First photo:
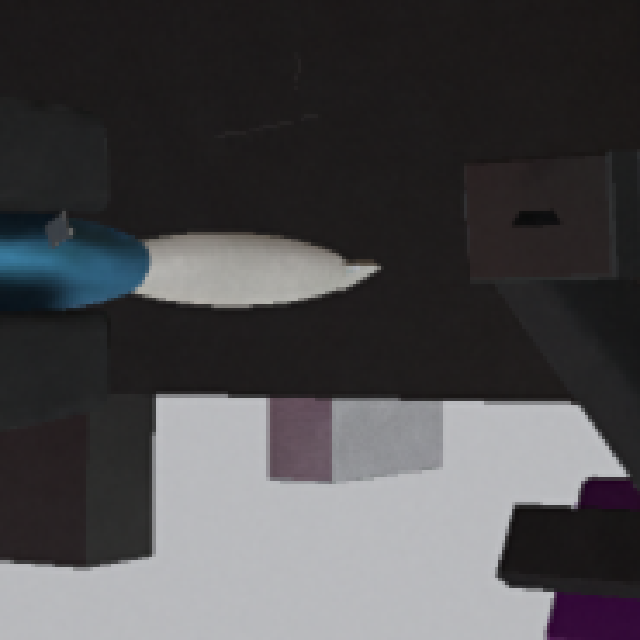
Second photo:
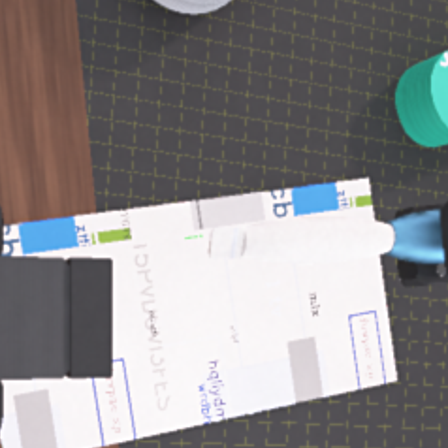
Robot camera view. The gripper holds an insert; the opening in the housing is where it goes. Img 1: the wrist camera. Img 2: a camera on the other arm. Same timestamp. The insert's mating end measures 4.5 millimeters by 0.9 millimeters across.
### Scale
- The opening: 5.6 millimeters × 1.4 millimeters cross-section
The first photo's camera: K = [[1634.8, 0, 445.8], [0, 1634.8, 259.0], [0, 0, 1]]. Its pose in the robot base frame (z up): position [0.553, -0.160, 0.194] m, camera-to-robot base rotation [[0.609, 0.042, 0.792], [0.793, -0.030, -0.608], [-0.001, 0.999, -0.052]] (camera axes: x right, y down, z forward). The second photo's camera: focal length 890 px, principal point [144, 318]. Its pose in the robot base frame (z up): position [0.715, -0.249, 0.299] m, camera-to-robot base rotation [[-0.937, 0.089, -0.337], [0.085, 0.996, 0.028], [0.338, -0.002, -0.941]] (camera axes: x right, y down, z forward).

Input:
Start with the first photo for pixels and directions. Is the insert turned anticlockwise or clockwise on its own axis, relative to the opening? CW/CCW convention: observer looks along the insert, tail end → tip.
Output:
anticlockwise
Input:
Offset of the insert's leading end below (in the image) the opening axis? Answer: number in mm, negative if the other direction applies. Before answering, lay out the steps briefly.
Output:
Tip at [362, 273], opening at [536, 218]
Gap along the axis ≈ 13.9 mm
Pushed straight in, it lands at [445, 265]
Its miss has a component of 40.2 px toward the bottom of the picture
Scale that way ≈ 10.57 px/mm
Offset = 40.2 / 10.57 = 3.8 mm
Answer: 3.8
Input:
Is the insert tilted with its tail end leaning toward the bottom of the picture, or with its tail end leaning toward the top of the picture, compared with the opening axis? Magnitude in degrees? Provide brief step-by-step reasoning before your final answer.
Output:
Tip at [362, 273]
30 mm back along its center line: [111, 265]
If it were straight, that would be at [127, 296]
The difference has a component of 31.9 px toward the top of the picture
At about 13.53 px/mm, that's 31.9 / 13.53 = 2.4 mm
Its tail end leans asin(2.4 / 30) = 5° that way, so its tip points toward the bottom of the picture
Answer: 5° up
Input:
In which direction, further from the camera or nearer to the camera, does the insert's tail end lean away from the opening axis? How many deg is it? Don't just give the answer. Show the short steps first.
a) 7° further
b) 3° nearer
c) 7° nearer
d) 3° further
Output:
Tip at [362, 273]
30 mm back along its center line: [111, 265]
If it were straight, that would be at [127, 296]
The difference has a component of 14.8 px further from the camera
At about 9.97 px/mm, that's 14.8 / 9.97 = 1.5 mm
Its tail end leans asin(1.5 / 30) = 3° that way, so its tip points nearer to the camera
Answer: d
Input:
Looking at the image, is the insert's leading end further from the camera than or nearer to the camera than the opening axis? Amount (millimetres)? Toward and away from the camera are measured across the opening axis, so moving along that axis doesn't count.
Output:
10.4 mm further
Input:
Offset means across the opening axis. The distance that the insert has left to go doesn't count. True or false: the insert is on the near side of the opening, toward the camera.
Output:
False
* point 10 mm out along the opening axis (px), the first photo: [480, 221]
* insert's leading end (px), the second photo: [210, 242]
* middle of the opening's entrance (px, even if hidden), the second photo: [104, 318]
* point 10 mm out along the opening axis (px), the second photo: [174, 318]
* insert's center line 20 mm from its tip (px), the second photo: [338, 239]
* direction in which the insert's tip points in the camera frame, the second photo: [-0.94, 0.05, -0.32]
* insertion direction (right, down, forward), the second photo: [-0.97, 0.00, -0.25]
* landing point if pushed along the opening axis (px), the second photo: [111, 240]
